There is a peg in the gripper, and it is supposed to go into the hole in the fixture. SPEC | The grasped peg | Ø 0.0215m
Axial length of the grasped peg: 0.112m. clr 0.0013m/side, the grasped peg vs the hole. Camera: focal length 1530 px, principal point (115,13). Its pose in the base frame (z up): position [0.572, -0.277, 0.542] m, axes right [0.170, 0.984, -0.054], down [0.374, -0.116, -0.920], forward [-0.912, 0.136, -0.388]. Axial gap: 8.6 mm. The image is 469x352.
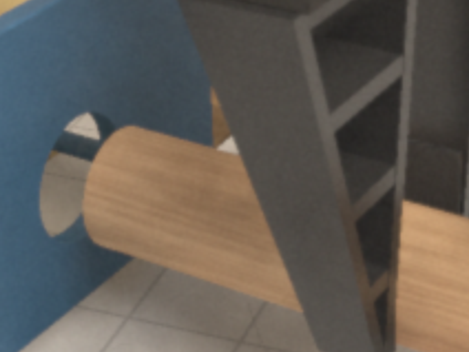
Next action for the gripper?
It's lined up and straight, so slide it straight in.

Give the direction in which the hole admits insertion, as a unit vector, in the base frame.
[-0.71, -0.70, 0.00]

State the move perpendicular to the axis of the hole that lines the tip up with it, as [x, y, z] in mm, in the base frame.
[-0.2, 0.2, -0.9]

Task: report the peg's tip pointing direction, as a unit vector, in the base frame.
[-0.71, -0.70, 0.00]

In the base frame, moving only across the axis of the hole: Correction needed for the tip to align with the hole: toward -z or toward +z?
-z

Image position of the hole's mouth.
(81,178)

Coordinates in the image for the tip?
(119,186)

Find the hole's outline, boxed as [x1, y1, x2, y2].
[39, 112, 120, 243]

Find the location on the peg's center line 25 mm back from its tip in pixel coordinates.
(242,223)

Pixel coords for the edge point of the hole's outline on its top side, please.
(100,113)

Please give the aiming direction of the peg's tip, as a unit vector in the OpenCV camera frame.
[-0.81, -0.18, 0.55]

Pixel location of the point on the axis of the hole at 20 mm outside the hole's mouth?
(174,206)

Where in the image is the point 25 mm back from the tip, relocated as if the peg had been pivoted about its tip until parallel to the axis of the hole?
(242,223)

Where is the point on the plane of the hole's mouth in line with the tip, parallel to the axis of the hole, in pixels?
(80,174)
